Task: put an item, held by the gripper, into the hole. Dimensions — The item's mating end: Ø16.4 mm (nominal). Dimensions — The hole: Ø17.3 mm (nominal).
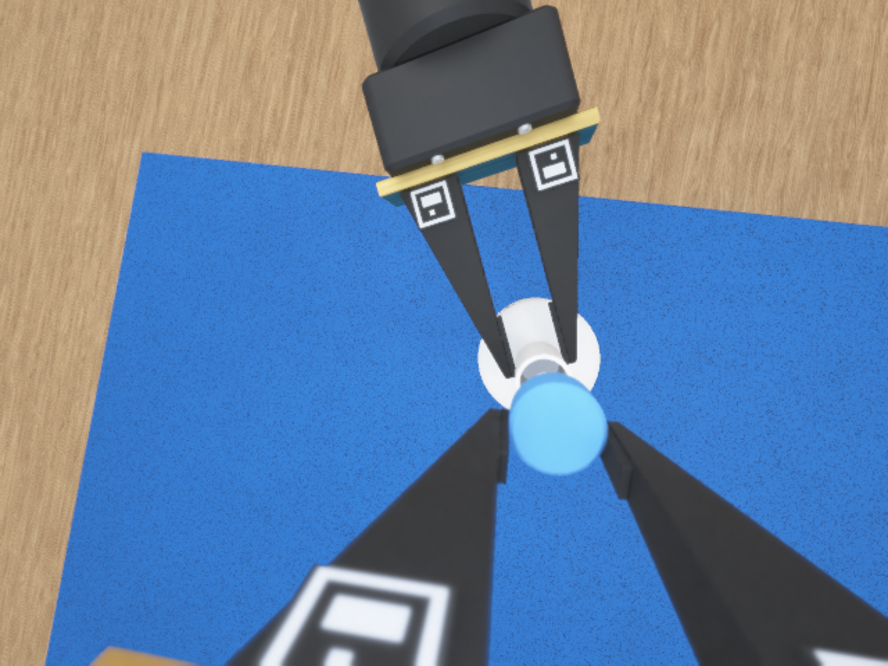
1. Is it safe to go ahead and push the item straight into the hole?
Yes. It's lined up and straight, so slide it straight in.

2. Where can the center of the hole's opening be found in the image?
[544, 382]

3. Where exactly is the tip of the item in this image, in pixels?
[546, 391]

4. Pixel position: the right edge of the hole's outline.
[569, 383]

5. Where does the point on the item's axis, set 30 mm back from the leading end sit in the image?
[554, 418]

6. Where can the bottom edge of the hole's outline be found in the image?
[543, 406]

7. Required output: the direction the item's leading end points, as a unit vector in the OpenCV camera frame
[0.17, -0.10, 0.98]

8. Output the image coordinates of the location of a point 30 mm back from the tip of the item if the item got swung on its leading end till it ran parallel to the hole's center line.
[554, 418]

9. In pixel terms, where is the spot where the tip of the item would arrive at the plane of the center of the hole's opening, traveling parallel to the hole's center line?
[544, 382]
